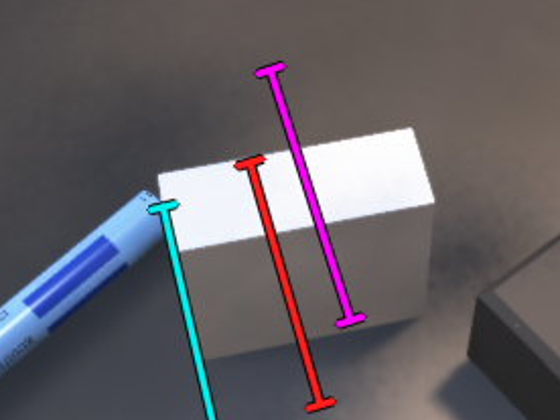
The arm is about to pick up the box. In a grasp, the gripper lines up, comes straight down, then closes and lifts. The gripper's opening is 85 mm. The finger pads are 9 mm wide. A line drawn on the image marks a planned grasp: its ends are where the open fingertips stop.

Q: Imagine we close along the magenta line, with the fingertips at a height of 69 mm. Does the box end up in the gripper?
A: No
